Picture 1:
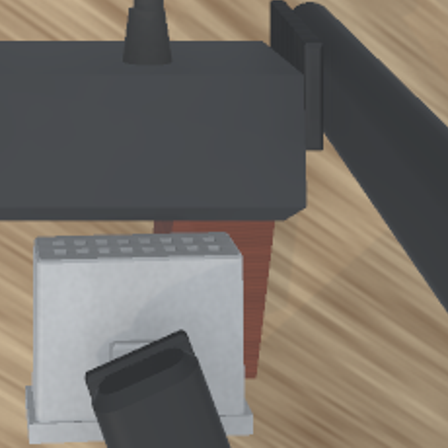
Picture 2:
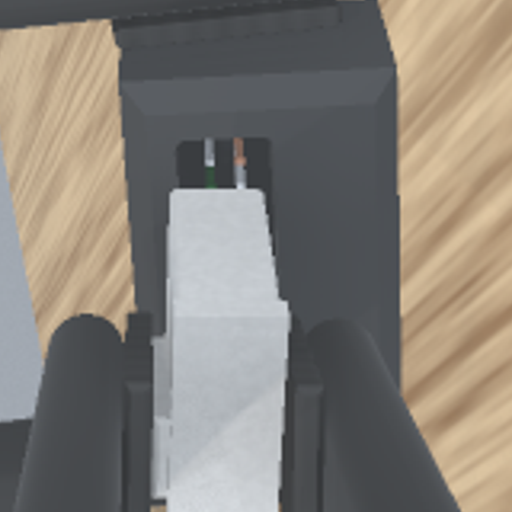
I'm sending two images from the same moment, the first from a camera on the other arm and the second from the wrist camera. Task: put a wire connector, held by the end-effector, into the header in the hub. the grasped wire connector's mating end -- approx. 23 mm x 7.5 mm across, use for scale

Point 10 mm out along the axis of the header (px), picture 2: (235, 334)
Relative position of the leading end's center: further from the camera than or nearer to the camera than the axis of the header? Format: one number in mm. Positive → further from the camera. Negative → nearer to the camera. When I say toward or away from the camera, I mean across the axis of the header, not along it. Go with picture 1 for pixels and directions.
-1.9
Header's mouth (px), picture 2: (230, 263)
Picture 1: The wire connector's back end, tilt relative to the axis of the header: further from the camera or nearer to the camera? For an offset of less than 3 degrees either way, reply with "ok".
ok
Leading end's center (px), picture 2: (211, 309)
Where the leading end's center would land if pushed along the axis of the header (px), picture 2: (210, 280)
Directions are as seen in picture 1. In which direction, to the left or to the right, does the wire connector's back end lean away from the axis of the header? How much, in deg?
0 degrees
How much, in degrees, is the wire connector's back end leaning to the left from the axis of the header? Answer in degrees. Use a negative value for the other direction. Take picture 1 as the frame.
0
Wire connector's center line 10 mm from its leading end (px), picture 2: (218, 385)
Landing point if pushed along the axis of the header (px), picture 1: (135, 207)
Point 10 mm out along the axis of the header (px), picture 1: (149, 294)
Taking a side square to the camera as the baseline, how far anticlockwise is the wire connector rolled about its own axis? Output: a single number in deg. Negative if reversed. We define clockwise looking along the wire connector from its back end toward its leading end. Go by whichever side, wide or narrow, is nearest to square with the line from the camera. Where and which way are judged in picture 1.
-9
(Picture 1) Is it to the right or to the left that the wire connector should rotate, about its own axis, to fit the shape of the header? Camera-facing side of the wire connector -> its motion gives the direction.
Left
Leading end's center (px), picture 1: (136, 245)
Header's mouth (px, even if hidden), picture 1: (148, 203)
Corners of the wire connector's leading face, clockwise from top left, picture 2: (169, 186), (263, 187), (251, 424), (162, 424)
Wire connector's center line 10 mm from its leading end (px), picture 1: (136, 338)
